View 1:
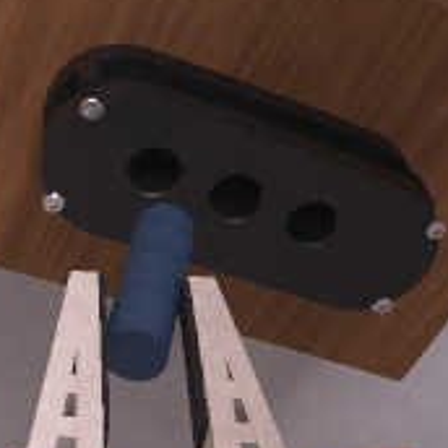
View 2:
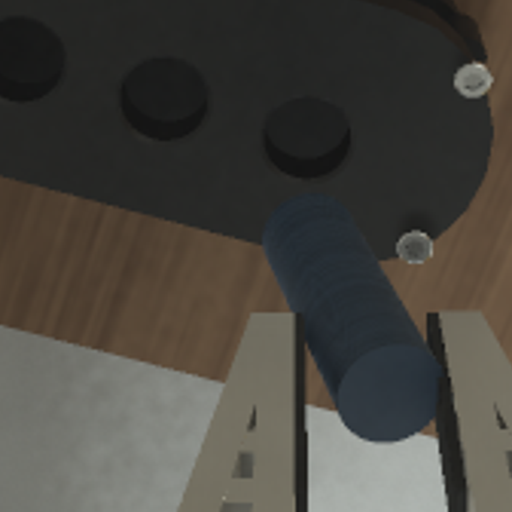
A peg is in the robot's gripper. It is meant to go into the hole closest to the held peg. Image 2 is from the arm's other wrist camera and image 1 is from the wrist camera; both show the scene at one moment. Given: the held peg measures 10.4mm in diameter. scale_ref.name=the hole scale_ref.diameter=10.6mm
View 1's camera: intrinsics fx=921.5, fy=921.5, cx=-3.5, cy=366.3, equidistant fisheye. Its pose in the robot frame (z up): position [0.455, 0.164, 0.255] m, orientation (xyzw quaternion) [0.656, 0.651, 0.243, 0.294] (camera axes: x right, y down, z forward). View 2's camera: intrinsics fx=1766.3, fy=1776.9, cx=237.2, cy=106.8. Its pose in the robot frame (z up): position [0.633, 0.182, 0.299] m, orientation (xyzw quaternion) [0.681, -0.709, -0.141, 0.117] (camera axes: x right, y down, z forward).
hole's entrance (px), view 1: [154, 172]
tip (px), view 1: [165, 228]
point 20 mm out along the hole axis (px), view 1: [162, 232]
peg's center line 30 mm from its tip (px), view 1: [137, 338]
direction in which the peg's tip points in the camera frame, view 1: [0.28, -0.67, 0.69]
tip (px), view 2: [308, 236]
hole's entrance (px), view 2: [306, 140]
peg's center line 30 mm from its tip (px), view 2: [380, 372]
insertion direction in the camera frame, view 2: [0.03, -0.36, 0.93]
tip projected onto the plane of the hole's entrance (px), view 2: [306, 158]
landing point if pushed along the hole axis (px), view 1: [156, 162]
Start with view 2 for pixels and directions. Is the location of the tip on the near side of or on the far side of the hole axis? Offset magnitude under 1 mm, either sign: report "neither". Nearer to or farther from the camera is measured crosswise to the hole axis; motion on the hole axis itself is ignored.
far side
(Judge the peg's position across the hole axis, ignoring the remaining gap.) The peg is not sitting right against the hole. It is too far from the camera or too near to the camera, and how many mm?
Too far from the camera, by 2.4 mm.
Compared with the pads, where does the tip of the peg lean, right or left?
left
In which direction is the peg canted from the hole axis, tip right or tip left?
left
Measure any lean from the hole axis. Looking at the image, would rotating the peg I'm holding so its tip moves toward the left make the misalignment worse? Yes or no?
Yes
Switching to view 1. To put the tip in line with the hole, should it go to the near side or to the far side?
far side
